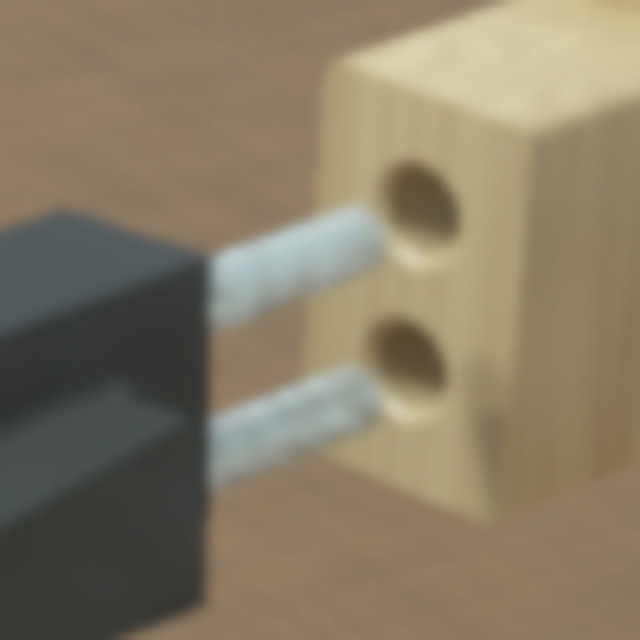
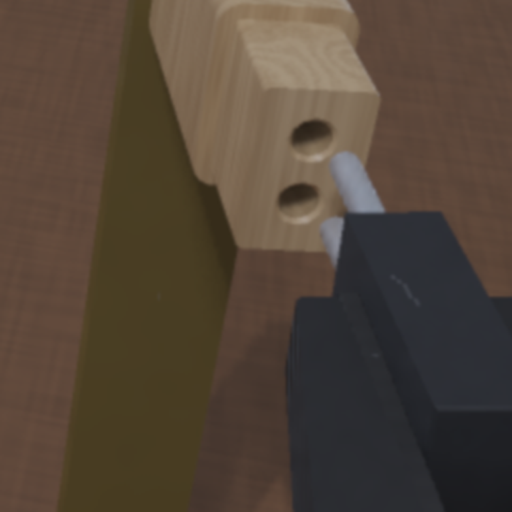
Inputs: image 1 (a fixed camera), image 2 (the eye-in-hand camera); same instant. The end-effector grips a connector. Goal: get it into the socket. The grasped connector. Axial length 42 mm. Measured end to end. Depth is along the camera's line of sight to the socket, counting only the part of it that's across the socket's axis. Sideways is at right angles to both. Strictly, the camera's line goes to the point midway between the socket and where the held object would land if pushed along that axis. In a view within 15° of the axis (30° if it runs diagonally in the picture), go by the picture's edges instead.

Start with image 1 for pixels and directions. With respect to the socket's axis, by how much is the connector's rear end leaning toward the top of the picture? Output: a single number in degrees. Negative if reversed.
0

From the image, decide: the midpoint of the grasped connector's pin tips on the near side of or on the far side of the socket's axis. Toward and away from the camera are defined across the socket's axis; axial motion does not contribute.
near side

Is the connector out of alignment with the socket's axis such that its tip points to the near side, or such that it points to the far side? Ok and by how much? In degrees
0°

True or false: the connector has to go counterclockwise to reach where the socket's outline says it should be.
False.
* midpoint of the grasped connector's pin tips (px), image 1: (359, 320)
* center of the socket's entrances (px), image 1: (411, 292)
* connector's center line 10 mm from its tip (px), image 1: (215, 375)
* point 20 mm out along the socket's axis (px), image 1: (124, 399)
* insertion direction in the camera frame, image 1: [0.79, -0.23, 0.57]
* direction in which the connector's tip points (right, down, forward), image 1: [0.79, -0.23, 0.57]
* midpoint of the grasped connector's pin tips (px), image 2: (339, 197)
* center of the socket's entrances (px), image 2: (306, 172)
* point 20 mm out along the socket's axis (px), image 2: (354, 283)
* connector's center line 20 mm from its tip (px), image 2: (394, 316)
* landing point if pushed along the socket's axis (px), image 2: (325, 166)
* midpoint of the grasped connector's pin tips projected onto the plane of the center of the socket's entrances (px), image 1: (444, 288)

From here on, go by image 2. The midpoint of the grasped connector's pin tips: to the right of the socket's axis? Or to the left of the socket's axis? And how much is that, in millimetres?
2.1 mm right

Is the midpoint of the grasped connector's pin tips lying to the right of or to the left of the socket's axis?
right
